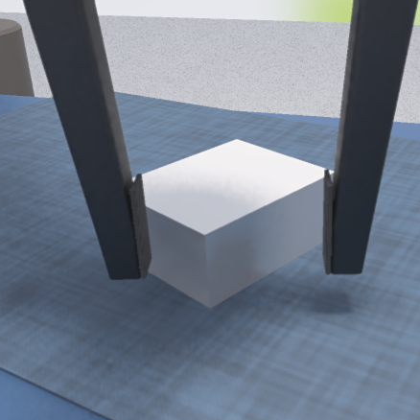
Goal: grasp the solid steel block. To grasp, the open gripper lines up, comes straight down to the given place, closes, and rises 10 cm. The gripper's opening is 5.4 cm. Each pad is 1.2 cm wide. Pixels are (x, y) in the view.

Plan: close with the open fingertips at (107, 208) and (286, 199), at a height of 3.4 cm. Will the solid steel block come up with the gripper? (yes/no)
no
